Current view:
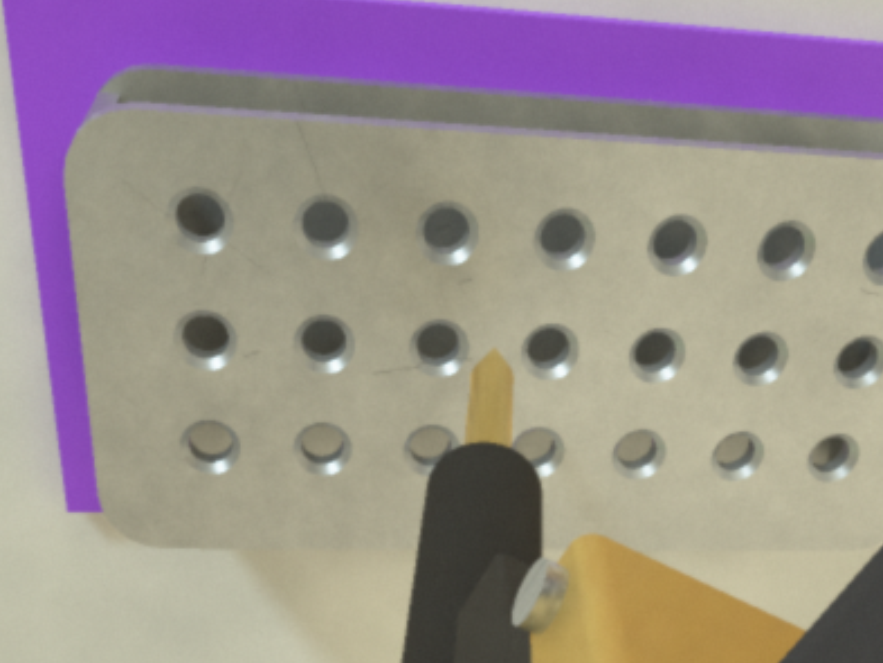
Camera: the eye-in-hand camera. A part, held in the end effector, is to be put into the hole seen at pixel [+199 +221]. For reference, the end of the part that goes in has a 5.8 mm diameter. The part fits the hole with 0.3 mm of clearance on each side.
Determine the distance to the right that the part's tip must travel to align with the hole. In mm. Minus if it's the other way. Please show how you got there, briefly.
Leading end at (494, 350), hole at (199, 221)
Gap along the axis ≈ 9.0 mm
Pushed straight in, it lands at (484, 326)
Its miss has a component of 264.9 px to the right
Scale that way ≈ 7.29 px/mm
Offset = 264.9 / 7.29 = 36.3 mm
=> -36.3
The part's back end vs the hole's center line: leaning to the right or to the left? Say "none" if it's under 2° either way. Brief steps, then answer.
Leading end at (494, 350)
50 mm back along its center line: (480, 555)
If it were straight, that would be at (567, 538)
The difference has a component of 87.7 px to the left
At about 9.55 px/mm, that's 87.7 / 9.55 = 9.2 mm
Its back end leans asin(9.2 / 50) = 11° that way, so its leading end points to the right
=> left
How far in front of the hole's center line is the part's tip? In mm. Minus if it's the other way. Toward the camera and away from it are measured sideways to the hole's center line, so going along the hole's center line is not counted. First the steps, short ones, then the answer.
Leading end at (494, 350), hole at (199, 221)
Gap along the axis ≈ 9.0 mm
Pushed straight in, it lands at (484, 326)
Its miss has a component of 141.0 px away from the viewer
Scale that way ≈ 7.2 px/mm
Offset = 141.0 / 7.2 = 19.6 mm
=> -19.6
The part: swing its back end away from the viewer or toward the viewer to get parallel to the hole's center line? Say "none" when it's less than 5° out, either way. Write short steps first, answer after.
If it were straight, the part would be seen about 24° from end-on
It's seen about 25° from end-on
Its back end leans 25 - 24 = 1° away from the viewer, so its leading end points toward the viewer
=> none
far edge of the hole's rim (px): (205, 245)
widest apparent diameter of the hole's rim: 52 px
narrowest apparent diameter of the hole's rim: 47 px
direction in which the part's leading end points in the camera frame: [0.03, -0.61, 0.79]
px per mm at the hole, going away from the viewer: 7.8
